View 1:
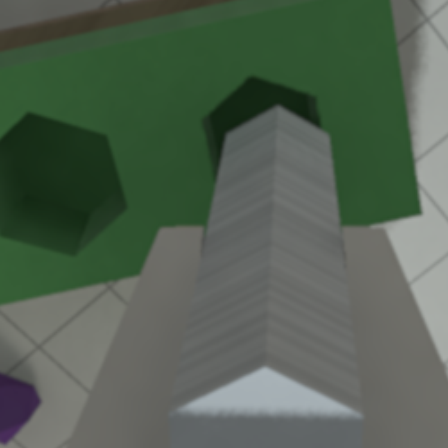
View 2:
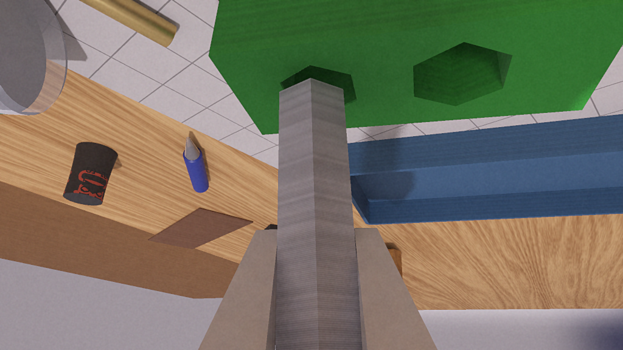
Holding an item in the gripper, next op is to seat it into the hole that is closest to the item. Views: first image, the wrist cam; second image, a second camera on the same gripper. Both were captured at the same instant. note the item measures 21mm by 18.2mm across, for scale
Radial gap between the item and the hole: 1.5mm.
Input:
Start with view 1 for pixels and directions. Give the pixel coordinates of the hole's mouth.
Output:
[264, 140]
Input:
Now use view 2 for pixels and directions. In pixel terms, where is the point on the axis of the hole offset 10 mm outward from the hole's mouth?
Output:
[318, 119]
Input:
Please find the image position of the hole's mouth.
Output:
[319, 91]
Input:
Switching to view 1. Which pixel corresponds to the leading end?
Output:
[277, 162]
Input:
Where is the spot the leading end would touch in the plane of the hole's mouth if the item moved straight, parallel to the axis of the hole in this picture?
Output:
[275, 153]
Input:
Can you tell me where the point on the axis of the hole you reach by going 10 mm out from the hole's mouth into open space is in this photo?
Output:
[267, 155]
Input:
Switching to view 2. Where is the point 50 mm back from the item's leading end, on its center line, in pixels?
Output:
[317, 269]
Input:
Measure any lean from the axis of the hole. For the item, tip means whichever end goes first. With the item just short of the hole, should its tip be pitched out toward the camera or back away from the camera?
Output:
Out toward the camera
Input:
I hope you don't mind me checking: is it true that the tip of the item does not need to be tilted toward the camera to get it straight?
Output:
No
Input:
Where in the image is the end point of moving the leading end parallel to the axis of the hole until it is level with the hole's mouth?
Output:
[312, 86]
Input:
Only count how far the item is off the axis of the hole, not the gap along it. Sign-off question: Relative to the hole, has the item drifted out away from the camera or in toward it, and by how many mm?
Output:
In toward the camera, 2 mm
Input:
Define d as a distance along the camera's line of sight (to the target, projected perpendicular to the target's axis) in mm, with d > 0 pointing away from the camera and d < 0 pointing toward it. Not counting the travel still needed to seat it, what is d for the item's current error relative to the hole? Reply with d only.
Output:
-2
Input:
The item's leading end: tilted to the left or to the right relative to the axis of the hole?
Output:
Left
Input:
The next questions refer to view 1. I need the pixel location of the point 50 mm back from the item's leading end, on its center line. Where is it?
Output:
[272, 293]
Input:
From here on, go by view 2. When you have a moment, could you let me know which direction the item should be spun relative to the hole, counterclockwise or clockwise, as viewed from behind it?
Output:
Counterclockwise
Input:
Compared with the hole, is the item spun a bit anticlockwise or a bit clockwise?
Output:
clockwise
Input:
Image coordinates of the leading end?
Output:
[311, 101]
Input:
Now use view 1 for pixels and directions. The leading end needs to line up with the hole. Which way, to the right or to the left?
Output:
Left
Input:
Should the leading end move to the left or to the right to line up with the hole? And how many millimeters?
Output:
Left, 1 mm
